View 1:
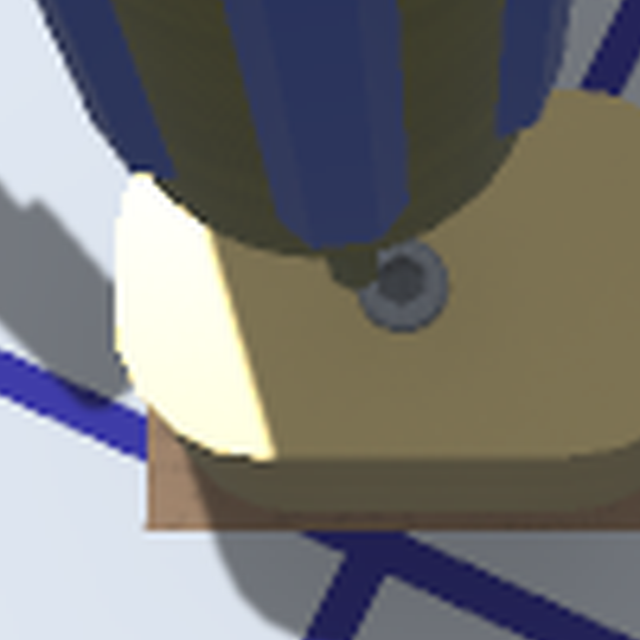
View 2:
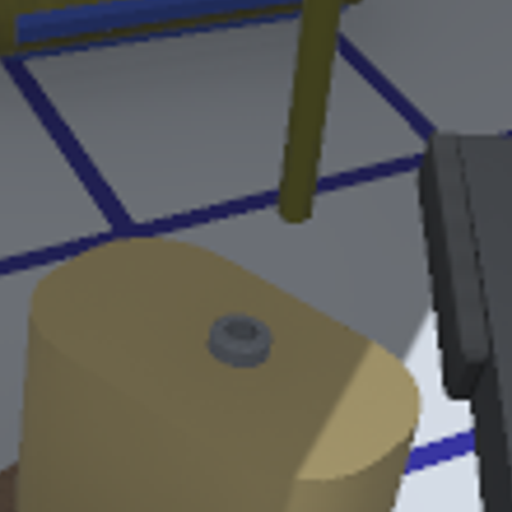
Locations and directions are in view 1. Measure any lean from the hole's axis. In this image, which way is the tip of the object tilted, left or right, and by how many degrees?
Left, 2 degrees

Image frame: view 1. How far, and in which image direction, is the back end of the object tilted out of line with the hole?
2° to the right

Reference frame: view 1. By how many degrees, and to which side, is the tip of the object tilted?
2° to the left

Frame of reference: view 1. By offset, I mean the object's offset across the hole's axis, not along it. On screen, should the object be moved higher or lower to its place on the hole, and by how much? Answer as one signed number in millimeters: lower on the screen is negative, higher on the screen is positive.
+2 mm

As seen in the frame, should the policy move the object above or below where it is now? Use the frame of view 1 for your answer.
Above

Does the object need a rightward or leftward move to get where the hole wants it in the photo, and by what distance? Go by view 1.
Rightward, 2 mm

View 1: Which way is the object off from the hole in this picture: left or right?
left

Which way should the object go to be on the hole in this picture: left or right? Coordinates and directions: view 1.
right
